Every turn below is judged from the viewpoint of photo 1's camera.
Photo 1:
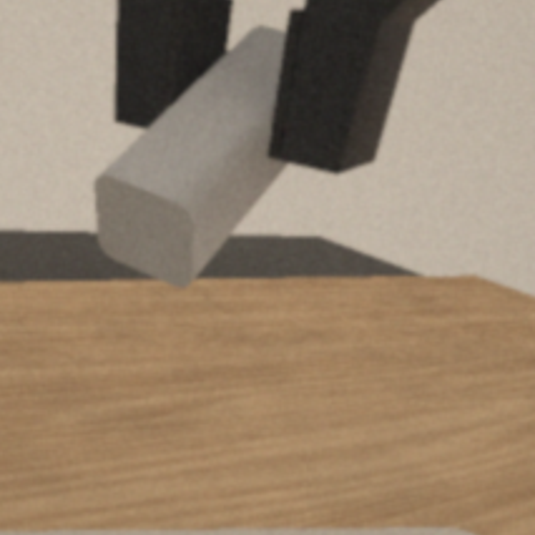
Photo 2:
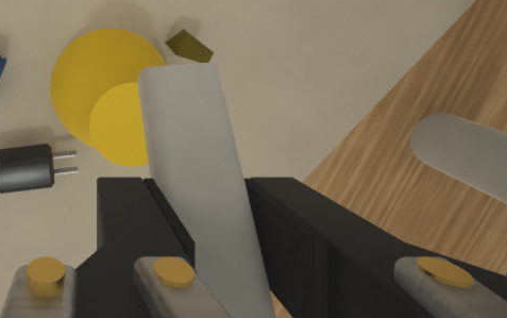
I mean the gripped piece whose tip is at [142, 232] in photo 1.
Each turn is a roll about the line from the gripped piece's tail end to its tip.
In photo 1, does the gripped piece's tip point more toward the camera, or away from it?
toward

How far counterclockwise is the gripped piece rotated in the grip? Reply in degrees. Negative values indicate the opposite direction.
-9
